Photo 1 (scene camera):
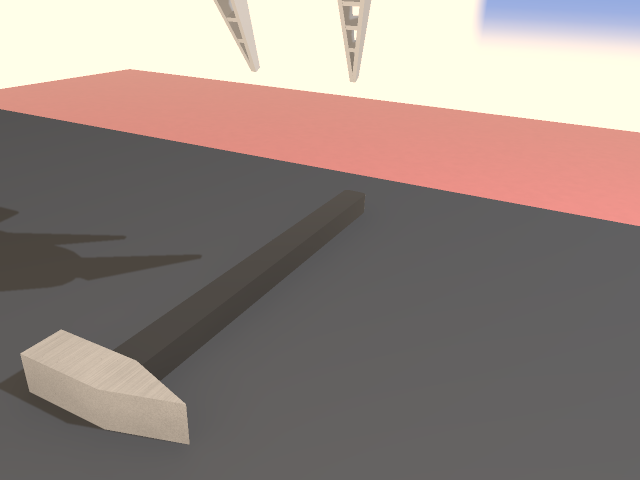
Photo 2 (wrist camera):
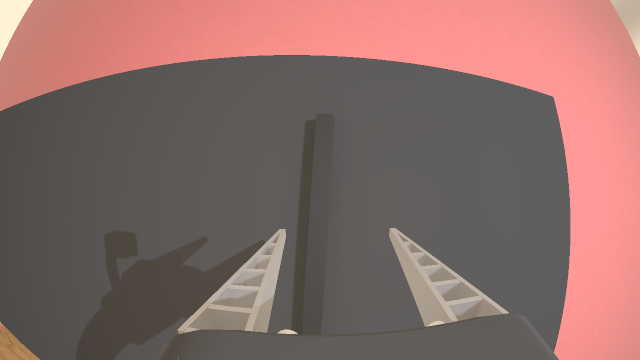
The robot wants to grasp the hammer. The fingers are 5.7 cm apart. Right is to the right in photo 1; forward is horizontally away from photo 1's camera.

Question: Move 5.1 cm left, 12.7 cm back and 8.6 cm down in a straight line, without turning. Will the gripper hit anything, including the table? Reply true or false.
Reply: false
